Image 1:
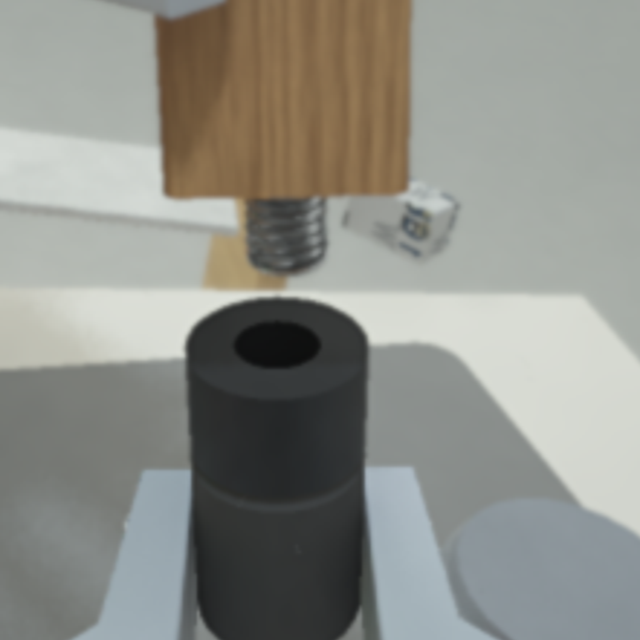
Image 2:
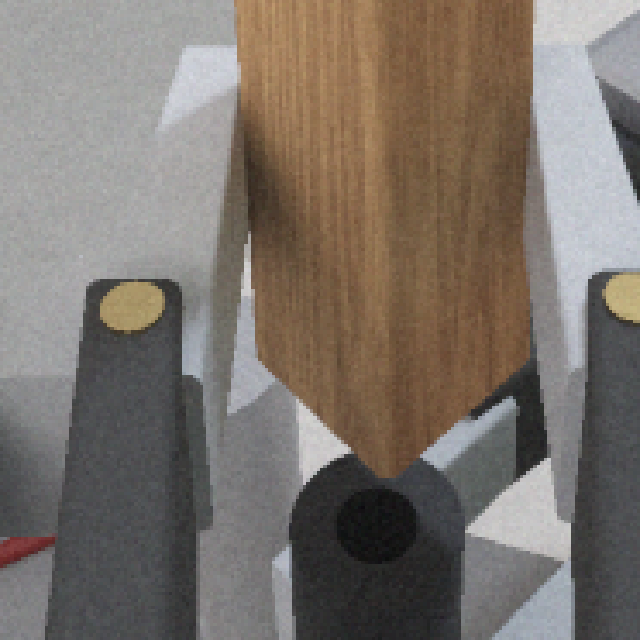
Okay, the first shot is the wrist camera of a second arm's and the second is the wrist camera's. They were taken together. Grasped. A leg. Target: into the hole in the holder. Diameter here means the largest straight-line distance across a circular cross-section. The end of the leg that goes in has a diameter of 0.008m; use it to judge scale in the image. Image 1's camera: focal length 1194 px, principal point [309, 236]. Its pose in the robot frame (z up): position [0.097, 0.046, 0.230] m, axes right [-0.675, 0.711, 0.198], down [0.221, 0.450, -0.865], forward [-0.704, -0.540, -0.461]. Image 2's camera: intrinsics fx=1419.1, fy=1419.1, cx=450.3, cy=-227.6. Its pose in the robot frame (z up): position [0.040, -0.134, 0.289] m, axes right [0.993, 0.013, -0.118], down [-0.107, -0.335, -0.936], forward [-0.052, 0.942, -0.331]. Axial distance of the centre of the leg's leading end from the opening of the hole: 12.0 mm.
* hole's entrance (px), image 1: [277, 344]
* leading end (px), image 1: [287, 258]
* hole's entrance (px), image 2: [377, 524]
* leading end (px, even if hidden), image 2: [394, 423]
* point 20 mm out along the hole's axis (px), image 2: [376, 396]
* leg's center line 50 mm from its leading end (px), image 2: [385, 57]
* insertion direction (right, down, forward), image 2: [-0.02, 0.89, 0.46]
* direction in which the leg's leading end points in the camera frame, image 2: [0.00, 0.87, 0.49]
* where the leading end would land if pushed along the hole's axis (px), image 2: [394, 497]
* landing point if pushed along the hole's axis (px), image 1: [287, 363]
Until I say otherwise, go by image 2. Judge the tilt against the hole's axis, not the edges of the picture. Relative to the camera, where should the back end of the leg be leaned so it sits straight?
Away from the camera
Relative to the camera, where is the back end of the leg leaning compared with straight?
Toward the camera
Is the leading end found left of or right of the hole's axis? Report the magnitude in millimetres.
right, 1.9 mm
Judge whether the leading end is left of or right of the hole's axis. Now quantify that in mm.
right, 1.9 mm
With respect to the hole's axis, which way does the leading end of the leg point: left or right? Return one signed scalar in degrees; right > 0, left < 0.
+1
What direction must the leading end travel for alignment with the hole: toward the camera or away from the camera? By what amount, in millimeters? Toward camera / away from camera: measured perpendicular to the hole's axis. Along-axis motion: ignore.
toward, 3.1 mm
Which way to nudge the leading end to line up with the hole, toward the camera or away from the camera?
toward
